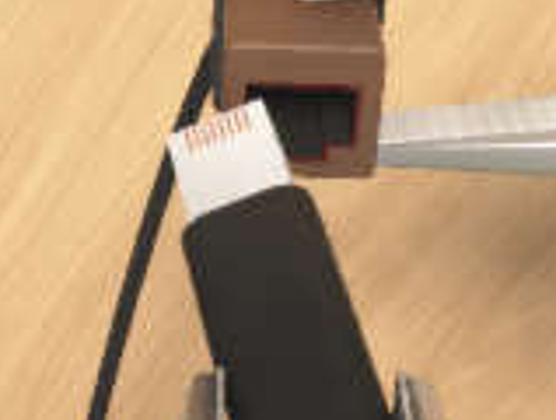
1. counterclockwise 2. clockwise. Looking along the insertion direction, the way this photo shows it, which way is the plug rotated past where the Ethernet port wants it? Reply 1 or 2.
1
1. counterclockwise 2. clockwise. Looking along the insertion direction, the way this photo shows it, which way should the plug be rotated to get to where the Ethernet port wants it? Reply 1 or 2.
2
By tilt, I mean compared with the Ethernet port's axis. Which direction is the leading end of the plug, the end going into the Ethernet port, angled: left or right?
left
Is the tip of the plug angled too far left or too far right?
Too far left
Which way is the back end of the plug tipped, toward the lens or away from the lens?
Away from the lens
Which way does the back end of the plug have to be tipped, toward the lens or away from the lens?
Toward the lens
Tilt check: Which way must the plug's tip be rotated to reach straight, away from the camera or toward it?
The tip must be rotated 14° away from the camera.
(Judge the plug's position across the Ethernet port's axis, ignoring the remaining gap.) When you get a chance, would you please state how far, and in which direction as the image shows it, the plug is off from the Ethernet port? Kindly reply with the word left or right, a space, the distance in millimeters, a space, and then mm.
left 9.3 mm
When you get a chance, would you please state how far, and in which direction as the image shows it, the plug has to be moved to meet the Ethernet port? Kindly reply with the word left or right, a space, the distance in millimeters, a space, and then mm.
right 9.3 mm
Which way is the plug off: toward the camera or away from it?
Away from the camera, 1.1 mm.
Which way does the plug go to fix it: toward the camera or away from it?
Toward the camera, 1.1 mm.
